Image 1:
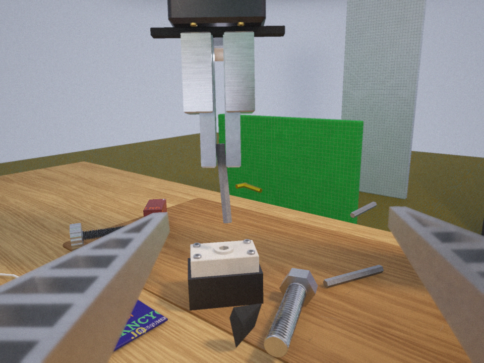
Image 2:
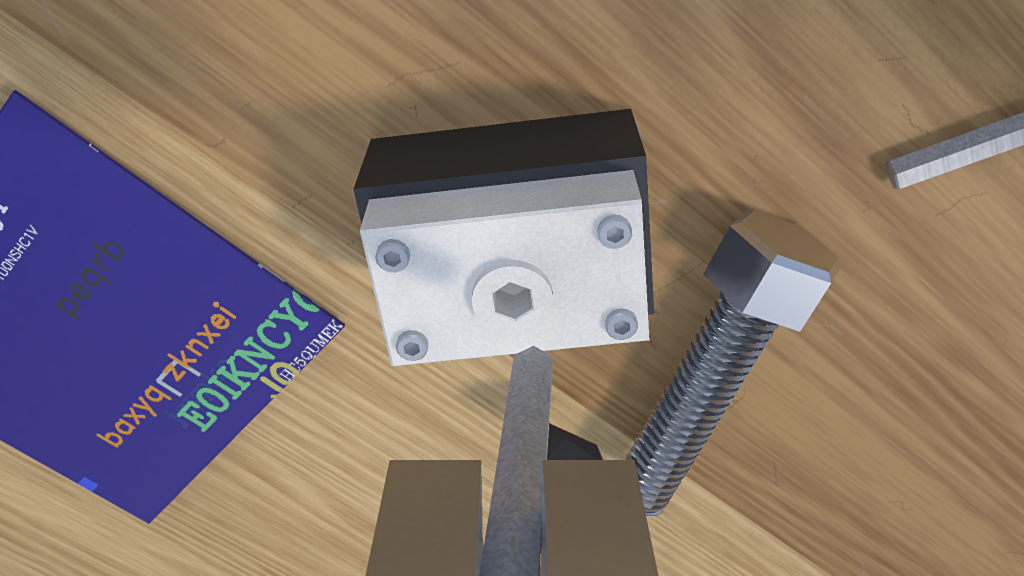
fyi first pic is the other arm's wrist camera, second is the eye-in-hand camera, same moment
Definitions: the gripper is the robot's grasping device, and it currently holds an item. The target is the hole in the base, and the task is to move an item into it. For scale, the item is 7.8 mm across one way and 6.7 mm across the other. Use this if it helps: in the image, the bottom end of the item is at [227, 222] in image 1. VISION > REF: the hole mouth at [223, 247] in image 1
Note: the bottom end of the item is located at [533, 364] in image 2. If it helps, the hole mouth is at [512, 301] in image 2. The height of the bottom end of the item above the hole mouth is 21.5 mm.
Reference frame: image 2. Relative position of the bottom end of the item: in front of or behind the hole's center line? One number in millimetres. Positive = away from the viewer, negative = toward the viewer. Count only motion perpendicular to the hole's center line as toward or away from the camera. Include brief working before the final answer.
Image 2: tip at [533, 364], hole at [512, 301]
Image 1: tip at [227, 222], hole at [223, 247]
Let g be the gap along the axis, d the offset away from image 2's camera, and s the offset to the right in image 2
s ≈ 3.6 mm
In image 2 it looks 11.0 mm out along the axis: 0.53 g + 0.85 d - 0.02 s = 11.0
In image 1 it looks 19.7 mm out along the axis: 0.91 g - 0.42 d - 0.01 s = 19.7
Solving: g = 21.5 mm, d = -0.4 mm
=> -0.4

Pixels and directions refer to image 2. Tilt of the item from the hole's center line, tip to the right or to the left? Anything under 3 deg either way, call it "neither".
right

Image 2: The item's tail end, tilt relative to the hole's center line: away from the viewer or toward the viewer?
toward

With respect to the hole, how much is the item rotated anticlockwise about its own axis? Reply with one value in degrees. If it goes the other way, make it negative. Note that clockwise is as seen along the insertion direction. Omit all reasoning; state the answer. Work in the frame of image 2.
-7
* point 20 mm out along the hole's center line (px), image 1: [223, 224]
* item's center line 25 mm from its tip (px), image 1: [224, 191]
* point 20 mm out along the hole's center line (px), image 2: [512, 361]
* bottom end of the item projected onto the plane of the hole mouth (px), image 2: [531, 299]
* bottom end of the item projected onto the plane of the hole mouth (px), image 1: [228, 247]
